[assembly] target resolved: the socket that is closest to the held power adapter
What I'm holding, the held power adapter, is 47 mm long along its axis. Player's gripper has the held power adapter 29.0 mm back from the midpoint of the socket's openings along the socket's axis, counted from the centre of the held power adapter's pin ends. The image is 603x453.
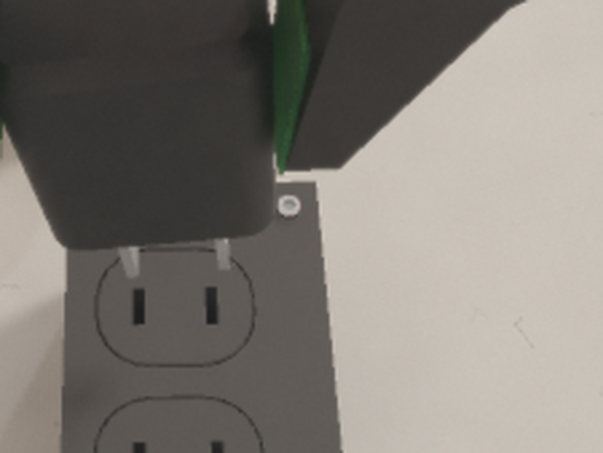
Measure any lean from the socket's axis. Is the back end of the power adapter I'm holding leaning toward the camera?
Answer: No.
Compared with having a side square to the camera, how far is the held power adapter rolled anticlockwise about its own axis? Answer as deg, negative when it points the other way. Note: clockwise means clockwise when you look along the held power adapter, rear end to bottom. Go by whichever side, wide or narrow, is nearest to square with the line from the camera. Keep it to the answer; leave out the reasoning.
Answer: -9.0
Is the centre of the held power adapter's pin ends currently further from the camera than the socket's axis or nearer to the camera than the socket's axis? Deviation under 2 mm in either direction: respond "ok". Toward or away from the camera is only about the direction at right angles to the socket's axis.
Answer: Nearer
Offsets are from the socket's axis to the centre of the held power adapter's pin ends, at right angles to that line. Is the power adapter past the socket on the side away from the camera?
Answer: No
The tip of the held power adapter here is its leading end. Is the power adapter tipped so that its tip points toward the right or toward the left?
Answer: Its tip points toward the right.
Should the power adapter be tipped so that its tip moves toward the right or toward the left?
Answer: Its tip should move toward the left.
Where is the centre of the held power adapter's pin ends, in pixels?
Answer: (178, 254)
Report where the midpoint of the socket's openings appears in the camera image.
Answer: (174, 305)
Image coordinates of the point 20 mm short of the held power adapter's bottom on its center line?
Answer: (159, 169)
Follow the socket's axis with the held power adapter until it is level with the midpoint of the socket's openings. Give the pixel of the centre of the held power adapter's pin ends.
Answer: (174, 327)
